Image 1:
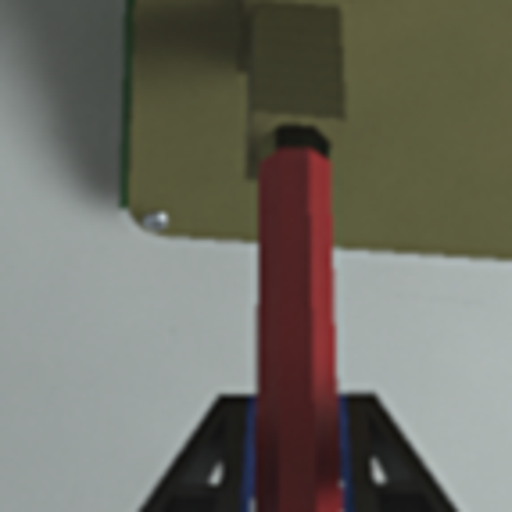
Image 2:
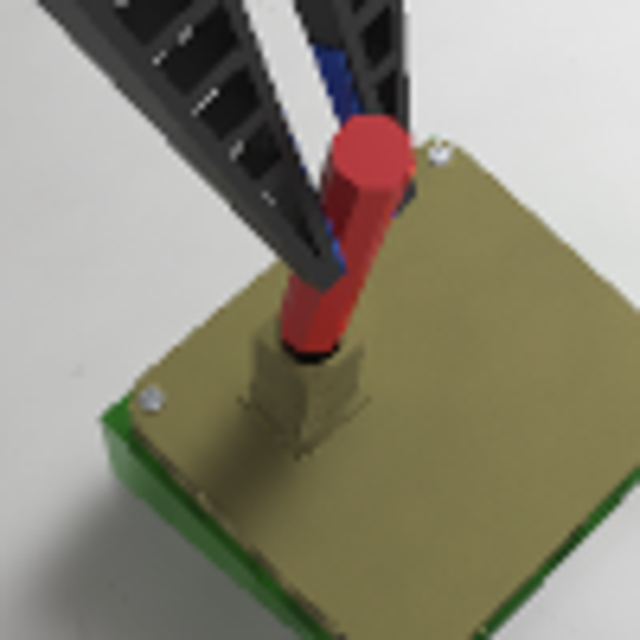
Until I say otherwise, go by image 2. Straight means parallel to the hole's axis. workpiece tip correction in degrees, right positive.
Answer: 5
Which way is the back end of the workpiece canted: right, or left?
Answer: It's canted right.
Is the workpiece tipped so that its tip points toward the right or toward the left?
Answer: Its tip points toward the left.
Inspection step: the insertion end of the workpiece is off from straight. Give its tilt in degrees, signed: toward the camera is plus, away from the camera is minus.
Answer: -3°
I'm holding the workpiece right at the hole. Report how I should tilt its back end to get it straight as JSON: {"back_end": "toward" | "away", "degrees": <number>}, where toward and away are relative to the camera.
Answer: {"back_end": "away", "degrees": 3}
